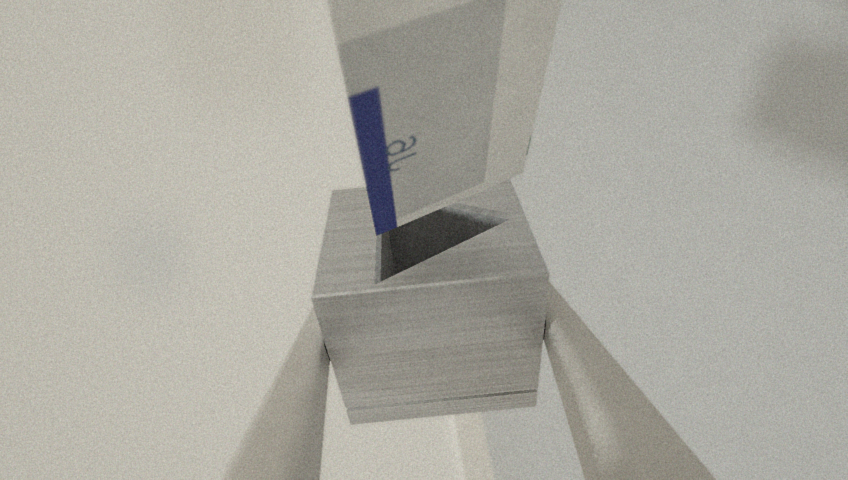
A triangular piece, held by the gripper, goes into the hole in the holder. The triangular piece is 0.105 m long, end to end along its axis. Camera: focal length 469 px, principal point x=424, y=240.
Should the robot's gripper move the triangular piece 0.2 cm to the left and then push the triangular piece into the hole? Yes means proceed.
No. Swing the triangular piece's rear end 20 degrees further from the camera, pivoting on its leading end. Turn it 8 degrees anticlockwise, as seen from its rear end. Then make that move, and guide it straight in.
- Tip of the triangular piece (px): x=430, y=171
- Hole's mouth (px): x=424, y=224
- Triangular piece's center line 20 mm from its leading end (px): x=428, y=93
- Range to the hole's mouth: 10.6 cm
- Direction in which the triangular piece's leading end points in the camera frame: [0.03, 0.54, 0.84]
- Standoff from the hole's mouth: 1.4 cm
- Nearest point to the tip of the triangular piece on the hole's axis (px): x=418, y=171
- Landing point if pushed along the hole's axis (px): x=435, y=224
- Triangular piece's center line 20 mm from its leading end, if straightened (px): x=422, y=73
